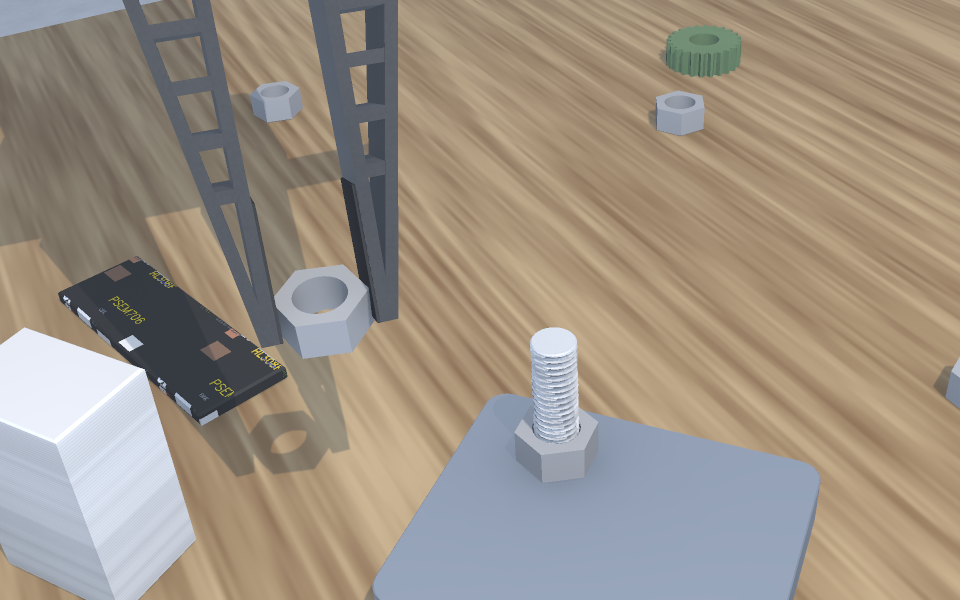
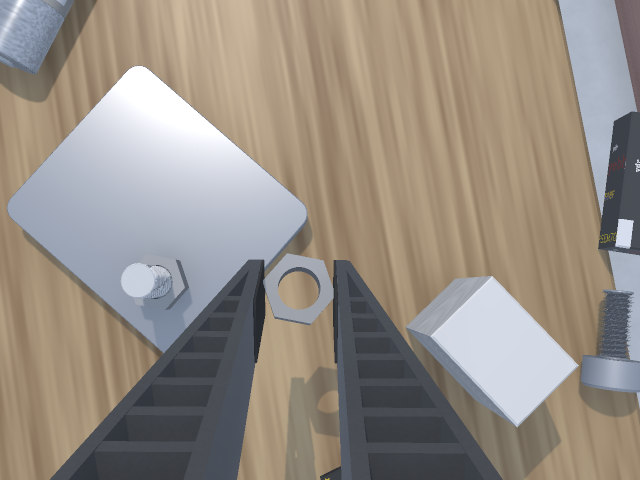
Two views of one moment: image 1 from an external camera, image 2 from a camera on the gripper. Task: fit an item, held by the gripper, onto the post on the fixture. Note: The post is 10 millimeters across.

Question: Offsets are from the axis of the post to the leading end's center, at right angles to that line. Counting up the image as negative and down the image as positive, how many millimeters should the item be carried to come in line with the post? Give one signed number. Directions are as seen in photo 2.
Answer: -2.9 mm
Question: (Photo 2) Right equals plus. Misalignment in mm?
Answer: 44.8 mm
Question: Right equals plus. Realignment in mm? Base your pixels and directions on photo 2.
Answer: -44.8 mm
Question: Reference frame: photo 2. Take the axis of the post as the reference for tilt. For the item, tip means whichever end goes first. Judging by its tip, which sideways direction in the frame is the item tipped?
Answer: Left
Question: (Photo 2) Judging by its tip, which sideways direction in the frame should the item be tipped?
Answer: Right
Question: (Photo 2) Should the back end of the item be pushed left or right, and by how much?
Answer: Left, 2°
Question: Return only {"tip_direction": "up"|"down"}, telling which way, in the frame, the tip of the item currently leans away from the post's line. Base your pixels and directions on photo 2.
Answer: {"tip_direction": "down"}
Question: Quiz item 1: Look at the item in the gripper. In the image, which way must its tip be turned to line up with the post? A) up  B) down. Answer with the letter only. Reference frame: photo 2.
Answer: A
